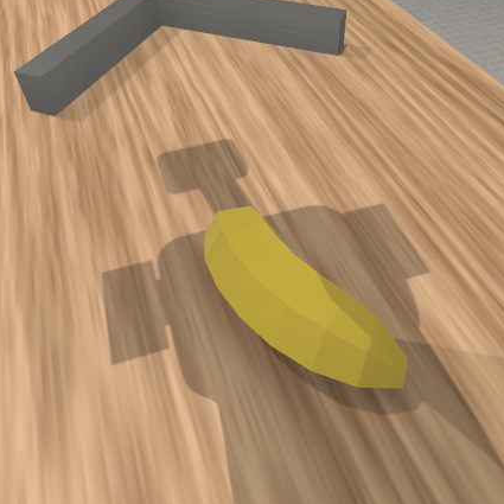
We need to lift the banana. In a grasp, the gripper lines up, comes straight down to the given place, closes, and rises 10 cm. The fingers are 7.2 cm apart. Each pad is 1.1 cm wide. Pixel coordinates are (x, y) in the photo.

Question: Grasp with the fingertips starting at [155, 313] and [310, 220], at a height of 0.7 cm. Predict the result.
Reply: It's held firmly, and lifts cleanly.
